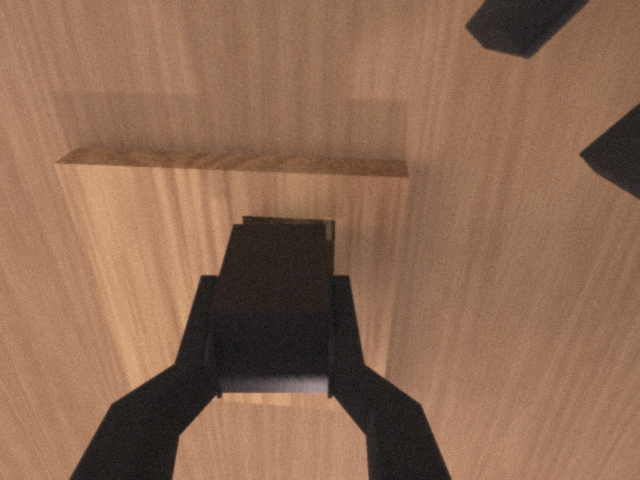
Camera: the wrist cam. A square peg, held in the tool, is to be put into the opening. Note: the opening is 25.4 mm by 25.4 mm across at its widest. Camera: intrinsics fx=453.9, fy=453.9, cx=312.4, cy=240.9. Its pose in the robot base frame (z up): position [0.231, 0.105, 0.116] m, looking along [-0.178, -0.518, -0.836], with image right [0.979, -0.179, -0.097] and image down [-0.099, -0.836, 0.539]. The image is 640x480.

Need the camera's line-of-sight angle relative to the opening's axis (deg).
36°
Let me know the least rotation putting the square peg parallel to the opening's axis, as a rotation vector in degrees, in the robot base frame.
[-1, -5, 0]
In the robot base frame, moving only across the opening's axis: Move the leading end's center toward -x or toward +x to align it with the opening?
+x
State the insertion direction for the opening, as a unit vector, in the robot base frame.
[0.00, 0.00, -1.00]
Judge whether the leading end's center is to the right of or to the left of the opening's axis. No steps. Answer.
left
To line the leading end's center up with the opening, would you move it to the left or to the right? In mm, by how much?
right, 2 mm
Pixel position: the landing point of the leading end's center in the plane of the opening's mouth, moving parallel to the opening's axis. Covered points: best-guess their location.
x=282, y=256
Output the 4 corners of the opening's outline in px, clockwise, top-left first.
x=242, y=215, x=335, y=220, x=333, y=294, x=249, y=288
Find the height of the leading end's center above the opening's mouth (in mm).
2 mm
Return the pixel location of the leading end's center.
x=281, y=261
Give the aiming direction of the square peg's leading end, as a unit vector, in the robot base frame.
[-0.10, 0.02, -1.00]
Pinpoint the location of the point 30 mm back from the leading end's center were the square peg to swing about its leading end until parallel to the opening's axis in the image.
x=260, y=337
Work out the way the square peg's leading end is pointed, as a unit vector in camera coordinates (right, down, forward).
[0.00, -0.54, 0.84]
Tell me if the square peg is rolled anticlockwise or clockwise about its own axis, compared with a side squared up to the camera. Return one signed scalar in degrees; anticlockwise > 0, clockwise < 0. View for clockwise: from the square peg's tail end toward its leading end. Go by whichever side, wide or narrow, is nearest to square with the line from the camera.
7
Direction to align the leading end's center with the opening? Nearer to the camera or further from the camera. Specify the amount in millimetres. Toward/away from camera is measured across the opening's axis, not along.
nearer, 1 mm
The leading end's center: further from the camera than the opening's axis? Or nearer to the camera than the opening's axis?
further
